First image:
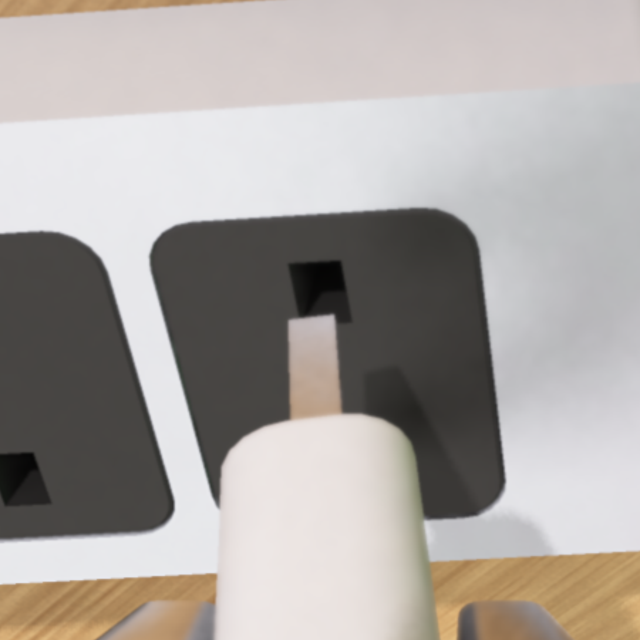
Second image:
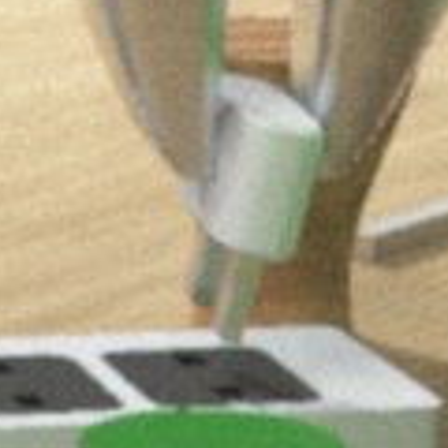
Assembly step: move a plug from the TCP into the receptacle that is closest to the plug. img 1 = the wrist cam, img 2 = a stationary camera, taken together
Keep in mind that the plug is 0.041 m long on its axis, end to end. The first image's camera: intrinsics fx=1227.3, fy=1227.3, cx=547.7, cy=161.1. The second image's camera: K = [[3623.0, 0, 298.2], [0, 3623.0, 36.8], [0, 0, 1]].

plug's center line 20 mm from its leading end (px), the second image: (237,213)
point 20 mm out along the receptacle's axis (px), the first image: (304,524)
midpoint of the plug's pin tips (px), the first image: (325,429)
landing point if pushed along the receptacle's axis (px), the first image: (340,363)
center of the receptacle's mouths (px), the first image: (337,380)

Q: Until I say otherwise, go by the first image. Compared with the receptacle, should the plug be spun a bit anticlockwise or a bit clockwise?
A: anticlockwise
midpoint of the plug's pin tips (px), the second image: (211,318)
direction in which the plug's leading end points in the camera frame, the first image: [-0.19, -0.53, 0.83]
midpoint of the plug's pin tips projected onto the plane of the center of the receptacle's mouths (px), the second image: (208,372)
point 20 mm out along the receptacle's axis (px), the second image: (214,267)
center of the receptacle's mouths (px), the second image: (209,375)

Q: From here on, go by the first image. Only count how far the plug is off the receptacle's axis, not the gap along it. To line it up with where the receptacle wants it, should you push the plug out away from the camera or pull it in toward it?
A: Push out
